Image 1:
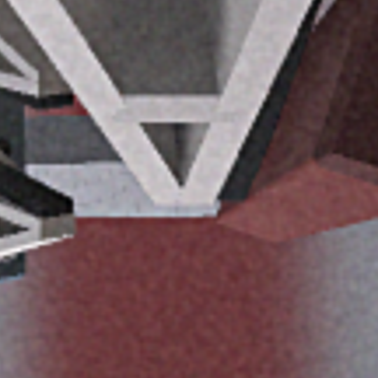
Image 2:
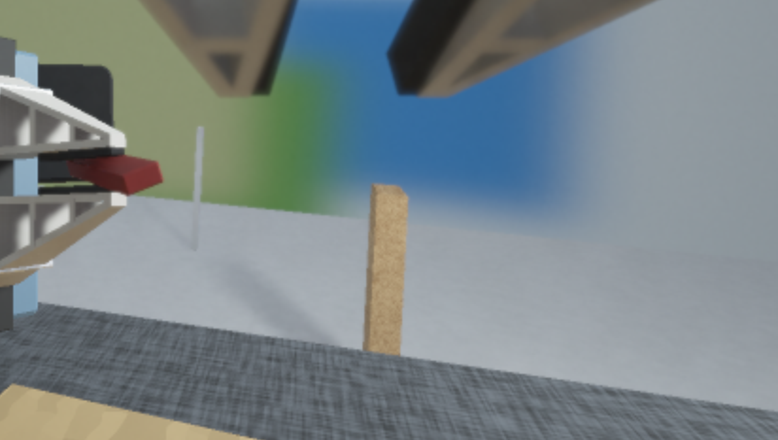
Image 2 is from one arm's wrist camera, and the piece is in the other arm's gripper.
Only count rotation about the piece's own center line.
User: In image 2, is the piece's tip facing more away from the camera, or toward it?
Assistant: toward
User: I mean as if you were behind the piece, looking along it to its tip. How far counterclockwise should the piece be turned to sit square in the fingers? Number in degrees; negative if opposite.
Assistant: 19
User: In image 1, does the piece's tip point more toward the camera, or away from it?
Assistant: away
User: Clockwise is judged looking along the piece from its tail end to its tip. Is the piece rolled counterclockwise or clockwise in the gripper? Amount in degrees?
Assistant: clockwise, 19°
